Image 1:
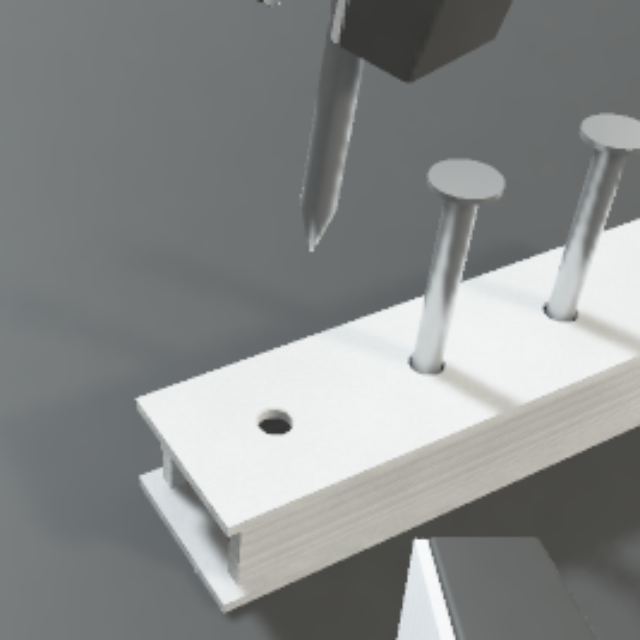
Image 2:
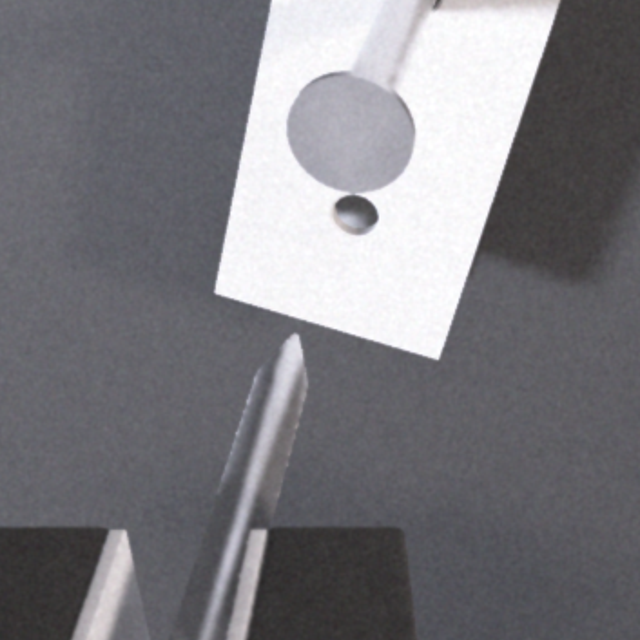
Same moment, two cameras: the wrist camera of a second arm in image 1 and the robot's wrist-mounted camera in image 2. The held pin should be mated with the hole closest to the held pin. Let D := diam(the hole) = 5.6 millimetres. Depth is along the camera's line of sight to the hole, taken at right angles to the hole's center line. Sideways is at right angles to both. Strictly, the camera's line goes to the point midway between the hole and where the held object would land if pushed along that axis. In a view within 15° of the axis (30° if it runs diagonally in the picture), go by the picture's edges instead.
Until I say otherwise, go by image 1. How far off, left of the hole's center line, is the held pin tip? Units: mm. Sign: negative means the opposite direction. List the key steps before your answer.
Tip at (310, 249), hole at (275, 421)
Gap along the axis ≈ 30.3 mm
Pushed straight in, it lands at (294, 409)
Its miss has a component of 17.4 px right
Scale that way ≈ 6.52 px/mm
Offset = 17.4 / 6.52 = 2.7 mm
Final answer: -2.7

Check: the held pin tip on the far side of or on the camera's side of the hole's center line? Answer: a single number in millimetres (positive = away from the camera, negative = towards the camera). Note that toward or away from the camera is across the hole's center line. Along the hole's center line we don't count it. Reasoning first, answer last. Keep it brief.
Image 1: tip at (310, 249), hole at (275, 421)
Image 2: tip at (295, 336), hole at (355, 216)
Let g be the gap along the axis, d the offset away from image 1's camera, and s the offset to the right in image 1
s ≈ 2.7 mm
In image 1 it looks 23.5 mm out along the axis: 0.71 g + 0.7 d - 0.01 s = 23.5
In image 2 it looks 12.9 mm out along the axis: 0.53 g - 0.43 d - 0.73 s = 12.9
Solving: g = 30.4 mm, d = 2.8 mm
Final answer: 2.8

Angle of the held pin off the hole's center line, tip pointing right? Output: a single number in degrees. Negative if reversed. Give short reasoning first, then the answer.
Tip at (310, 249)
20 mm back along its center line: (333, 120)
If it were straight, that would be at (325, 116)
The difference has a component of 8.3 px right
At about 8.24 px/mm, that's 8.3 / 8.24 = 1.0 mm
Its back end leans asin(1.0 / 20) = 3° that way, so its tip points left
Final answer: -3

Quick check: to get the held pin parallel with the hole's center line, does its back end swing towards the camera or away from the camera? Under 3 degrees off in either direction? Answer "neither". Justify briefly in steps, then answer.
If it were straight, the held pin would be seen about 55° from end-on
It's seen about 53° from end-on
Its back end leans 55 - 53 = 2° towards the camera, so its tip points away from the camera
Final answer: neither
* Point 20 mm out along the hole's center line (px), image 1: (284, 320)
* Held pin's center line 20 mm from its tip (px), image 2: (253, 475)
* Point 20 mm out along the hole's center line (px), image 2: (318, 310)
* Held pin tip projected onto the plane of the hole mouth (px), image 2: (355, 187)

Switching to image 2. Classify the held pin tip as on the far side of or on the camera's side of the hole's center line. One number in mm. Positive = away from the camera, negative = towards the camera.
-3.8

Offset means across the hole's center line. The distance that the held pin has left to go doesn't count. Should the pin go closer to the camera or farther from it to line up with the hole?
Farther
